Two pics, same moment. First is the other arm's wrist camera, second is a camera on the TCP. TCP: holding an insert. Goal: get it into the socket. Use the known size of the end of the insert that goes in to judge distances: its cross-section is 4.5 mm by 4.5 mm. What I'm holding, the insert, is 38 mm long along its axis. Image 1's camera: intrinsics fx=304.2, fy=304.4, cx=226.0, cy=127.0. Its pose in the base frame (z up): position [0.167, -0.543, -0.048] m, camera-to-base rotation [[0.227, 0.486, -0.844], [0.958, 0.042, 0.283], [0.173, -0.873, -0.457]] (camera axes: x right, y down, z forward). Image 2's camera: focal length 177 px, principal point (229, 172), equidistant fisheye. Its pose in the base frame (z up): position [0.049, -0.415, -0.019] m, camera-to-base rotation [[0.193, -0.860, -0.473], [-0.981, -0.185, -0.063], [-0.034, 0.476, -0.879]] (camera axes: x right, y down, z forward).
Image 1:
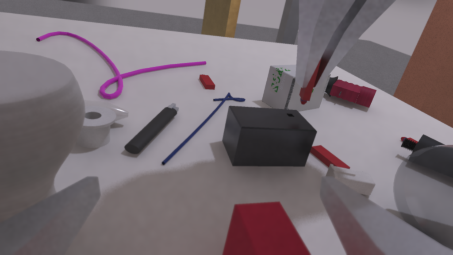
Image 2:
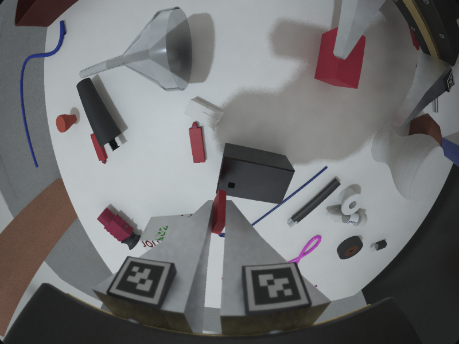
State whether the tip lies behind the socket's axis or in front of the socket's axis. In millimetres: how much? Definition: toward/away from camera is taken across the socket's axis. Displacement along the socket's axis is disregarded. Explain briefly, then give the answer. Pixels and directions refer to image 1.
Image 1: tip at (302, 104), socket at (290, 115)
Image 2: tip at (220, 191), socket at (231, 185)
Let g be the gap along the axis, d the offset away from image 1's camera, and s the offset to the right in image 1
s ≈ 6.3 mm
In image 1 it looks 10.8 mm out along the axis: 0.93 g + 0.38 d - 0.01 s = 10.8
In image 2 it looks -8.3 mm across the axis (right is positive): -0.65 d - 0.76 s = -8.3
Solving: g = 9.5 mm, d = 5.4 mm
So: Behind, 5.4 mm

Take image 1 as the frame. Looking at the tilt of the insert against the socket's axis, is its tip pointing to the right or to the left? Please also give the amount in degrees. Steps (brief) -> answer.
Tip at (302, 104)
10 mm back along its center line: (305, 92)
If it were straight, that would be at (306, 92)
The difference has a component of 0.6 px to the left
At about 1.34 px/mm, that's 0.6 / 1.34 = 0.4 mm
Its rear end leans asin(0.4 / 10) = 2° that way, so its tip points to the right
So: Right, 2°

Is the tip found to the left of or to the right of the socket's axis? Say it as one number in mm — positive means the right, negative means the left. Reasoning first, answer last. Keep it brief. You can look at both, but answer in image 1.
Tip at (302, 104), socket at (290, 115)
Gap along the axis ≈ 9.5 mm
Pushed straight in, it lands at (299, 114)
Its miss has a component of 8.2 px to the right
Scale that way ≈ 1.3 px/mm
Offset = 8.2 / 1.3 = 6.3 mm
So: +6.3

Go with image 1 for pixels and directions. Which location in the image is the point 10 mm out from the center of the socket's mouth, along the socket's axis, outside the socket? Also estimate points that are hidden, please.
(294, 103)

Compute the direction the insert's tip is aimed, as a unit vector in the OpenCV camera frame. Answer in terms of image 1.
[-0.12, 0.87, 0.47]

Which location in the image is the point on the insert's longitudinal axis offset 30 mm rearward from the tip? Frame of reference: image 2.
(219, 218)

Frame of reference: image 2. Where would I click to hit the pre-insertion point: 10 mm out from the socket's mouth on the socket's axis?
(231, 192)

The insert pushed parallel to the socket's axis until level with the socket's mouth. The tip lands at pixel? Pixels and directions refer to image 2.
(221, 184)

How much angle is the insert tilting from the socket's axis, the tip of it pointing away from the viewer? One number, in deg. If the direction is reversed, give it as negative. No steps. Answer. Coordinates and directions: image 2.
0
